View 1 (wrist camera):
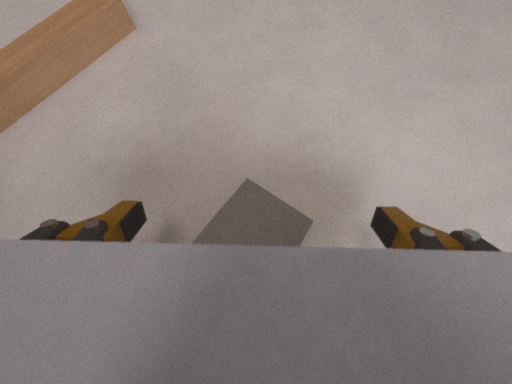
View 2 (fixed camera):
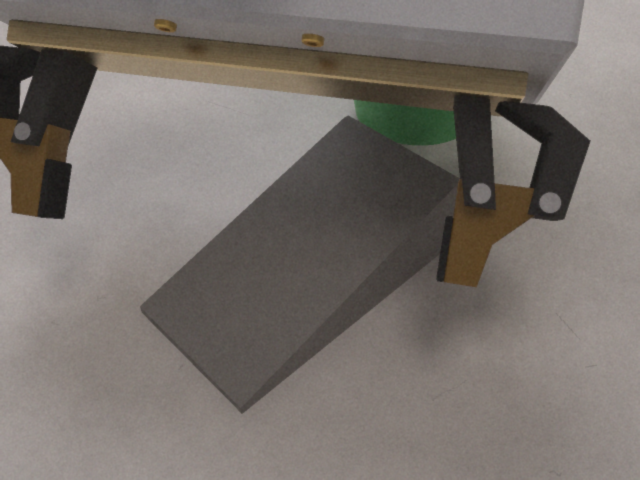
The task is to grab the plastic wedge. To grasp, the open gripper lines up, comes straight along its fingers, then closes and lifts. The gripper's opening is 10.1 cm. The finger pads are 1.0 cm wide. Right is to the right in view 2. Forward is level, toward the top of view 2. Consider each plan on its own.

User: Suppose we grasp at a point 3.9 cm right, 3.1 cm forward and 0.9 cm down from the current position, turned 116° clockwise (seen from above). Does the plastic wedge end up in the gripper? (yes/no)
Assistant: no

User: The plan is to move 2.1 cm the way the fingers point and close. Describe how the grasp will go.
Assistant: The fingers miss it, and close on air.
